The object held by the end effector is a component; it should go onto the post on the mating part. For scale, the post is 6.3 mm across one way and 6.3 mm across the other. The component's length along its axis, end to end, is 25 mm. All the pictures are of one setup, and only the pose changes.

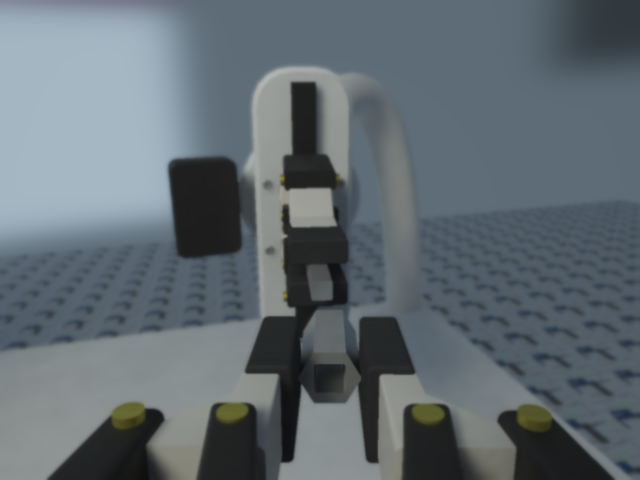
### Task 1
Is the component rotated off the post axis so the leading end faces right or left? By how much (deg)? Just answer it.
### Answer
right, 5°

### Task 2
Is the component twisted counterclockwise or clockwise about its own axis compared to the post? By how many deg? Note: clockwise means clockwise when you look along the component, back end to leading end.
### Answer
0°

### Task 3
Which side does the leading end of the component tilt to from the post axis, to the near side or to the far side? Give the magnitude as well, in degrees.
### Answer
far side, 5°

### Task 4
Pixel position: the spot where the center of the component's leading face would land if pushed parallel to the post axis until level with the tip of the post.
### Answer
(322, 298)

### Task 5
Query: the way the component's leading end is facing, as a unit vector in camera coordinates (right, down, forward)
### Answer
[0.02, -0.22, 0.98]

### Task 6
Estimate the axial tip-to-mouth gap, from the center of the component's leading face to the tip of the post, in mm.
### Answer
21.9 mm

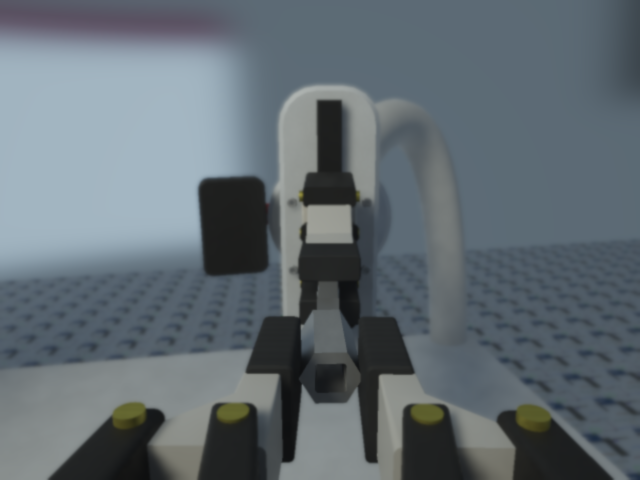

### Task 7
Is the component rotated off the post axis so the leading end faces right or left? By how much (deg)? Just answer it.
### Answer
left, 3°

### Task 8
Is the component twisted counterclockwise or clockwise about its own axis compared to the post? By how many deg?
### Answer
0°

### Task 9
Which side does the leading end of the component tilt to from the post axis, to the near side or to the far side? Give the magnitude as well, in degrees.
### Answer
0°

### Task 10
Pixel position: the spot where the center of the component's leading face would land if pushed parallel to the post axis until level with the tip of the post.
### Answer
(326, 312)

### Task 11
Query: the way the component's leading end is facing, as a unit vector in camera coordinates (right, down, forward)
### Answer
[-0.03, -0.22, 0.98]

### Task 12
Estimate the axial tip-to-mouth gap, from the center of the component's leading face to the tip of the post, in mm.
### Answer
13.5 mm

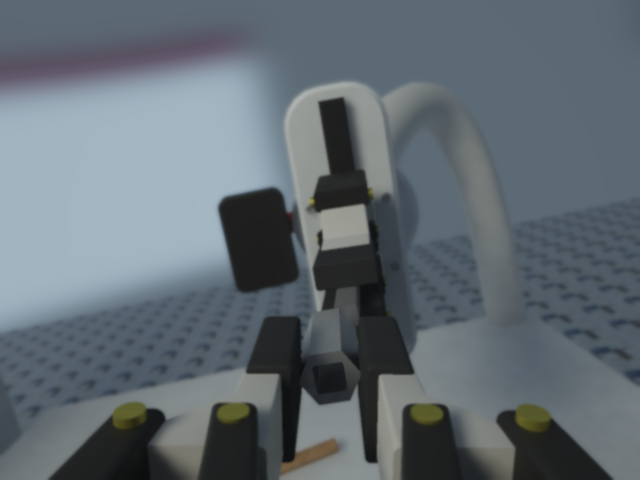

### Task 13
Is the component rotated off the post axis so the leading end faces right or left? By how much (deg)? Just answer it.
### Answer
left, 4°

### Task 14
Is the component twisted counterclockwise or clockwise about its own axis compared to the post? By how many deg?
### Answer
counterclockwise, 1°

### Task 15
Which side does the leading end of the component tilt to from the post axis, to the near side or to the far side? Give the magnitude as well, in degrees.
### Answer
far side, 1°

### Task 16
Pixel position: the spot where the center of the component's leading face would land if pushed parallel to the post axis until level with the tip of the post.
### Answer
(331, 318)

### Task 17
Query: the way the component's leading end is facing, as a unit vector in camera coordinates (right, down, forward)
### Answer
[0.02, -0.22, 0.98]

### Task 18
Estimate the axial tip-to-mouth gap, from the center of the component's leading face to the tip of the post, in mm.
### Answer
8.5 mm

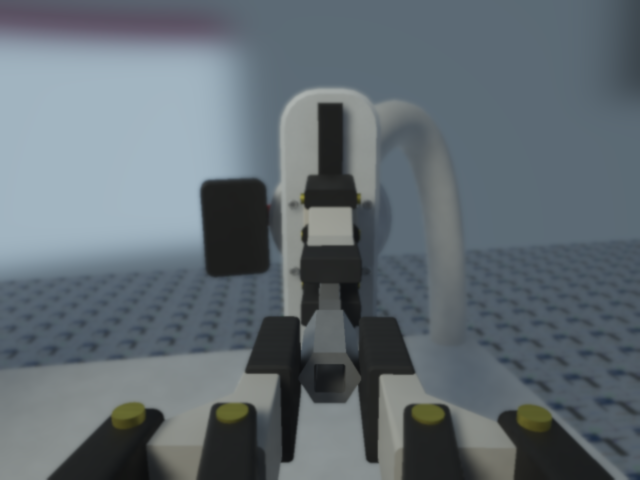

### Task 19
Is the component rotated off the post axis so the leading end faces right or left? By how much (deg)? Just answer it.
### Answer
0°

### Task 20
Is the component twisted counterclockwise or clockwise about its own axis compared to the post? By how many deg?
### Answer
0°

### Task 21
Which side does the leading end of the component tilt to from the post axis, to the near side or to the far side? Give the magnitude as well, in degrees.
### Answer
0°

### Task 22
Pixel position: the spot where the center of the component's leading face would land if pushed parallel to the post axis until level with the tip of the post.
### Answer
(329, 309)

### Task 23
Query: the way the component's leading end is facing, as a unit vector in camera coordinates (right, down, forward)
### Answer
[0.02, -0.22, 0.98]

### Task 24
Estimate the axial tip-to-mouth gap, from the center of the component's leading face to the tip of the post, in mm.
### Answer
15.4 mm
